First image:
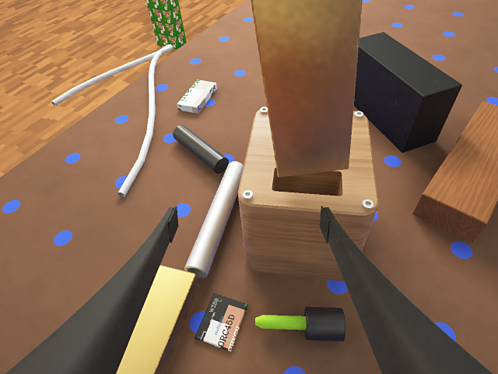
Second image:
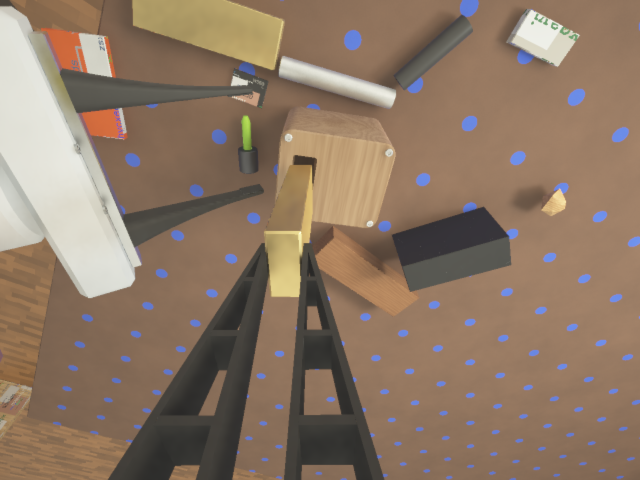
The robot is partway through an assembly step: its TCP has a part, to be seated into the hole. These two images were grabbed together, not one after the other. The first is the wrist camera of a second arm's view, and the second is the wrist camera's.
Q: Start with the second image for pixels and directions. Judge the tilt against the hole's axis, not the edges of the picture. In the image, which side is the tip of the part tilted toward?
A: Right
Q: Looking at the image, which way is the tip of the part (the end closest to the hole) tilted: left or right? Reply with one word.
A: right
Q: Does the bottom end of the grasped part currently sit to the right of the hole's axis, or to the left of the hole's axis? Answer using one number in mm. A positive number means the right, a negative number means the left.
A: 0.0
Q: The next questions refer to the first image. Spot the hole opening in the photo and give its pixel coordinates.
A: (307, 181)
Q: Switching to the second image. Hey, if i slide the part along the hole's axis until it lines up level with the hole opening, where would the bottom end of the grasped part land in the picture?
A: (302, 180)
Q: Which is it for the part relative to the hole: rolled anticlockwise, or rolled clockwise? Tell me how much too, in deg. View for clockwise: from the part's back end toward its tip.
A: anticlockwise, 9°
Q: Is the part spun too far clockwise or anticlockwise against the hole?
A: anticlockwise
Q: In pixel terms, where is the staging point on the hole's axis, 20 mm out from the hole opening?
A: (301, 191)
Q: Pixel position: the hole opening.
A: (302, 179)
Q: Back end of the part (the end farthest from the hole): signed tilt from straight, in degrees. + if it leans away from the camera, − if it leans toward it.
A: -6°
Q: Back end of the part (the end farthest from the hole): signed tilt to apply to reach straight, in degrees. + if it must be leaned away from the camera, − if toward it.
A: 6°
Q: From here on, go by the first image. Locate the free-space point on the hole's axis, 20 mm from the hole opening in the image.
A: (310, 151)
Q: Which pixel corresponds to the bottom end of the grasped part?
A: (310, 163)
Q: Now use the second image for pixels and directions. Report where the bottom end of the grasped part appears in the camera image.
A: (301, 188)
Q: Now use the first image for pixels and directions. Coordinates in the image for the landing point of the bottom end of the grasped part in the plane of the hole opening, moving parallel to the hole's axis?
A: (308, 181)
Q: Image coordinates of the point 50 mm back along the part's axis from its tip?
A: (307, 68)
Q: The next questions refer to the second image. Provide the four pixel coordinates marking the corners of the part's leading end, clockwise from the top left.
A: (290, 165), (310, 165), (311, 209), (293, 209)
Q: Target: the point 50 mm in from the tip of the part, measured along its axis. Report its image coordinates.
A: (295, 218)
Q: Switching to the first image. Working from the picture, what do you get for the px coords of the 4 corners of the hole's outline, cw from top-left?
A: (274, 166), (341, 171), (342, 196), (271, 190)
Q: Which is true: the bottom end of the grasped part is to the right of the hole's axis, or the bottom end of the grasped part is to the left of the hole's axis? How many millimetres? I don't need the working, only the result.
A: right, 0.8 mm
